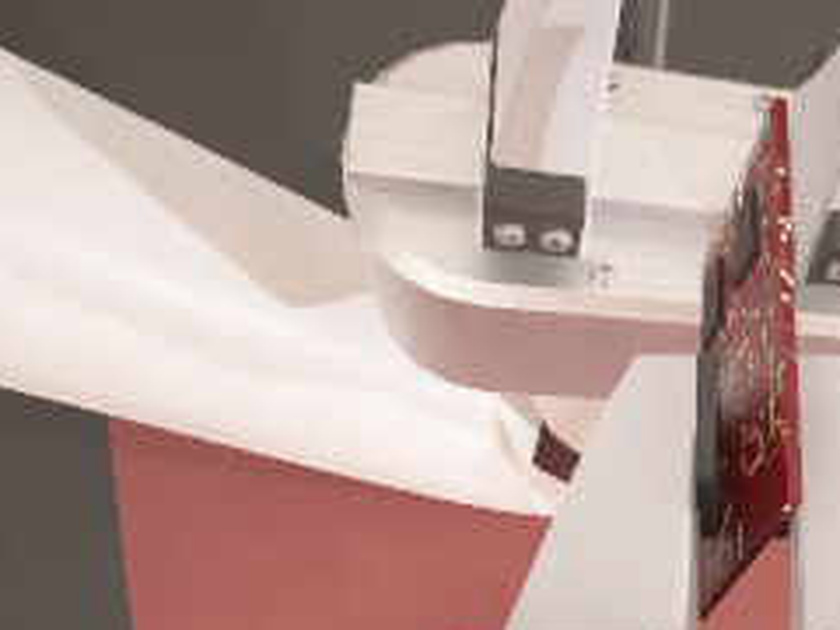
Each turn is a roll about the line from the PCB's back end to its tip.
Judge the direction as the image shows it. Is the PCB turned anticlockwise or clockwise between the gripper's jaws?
Clockwise
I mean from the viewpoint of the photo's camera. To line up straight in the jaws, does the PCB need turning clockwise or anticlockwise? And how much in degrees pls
19° anticlockwise
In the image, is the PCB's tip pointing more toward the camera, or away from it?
Away
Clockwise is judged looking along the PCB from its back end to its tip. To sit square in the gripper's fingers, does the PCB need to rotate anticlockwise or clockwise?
Anticlockwise
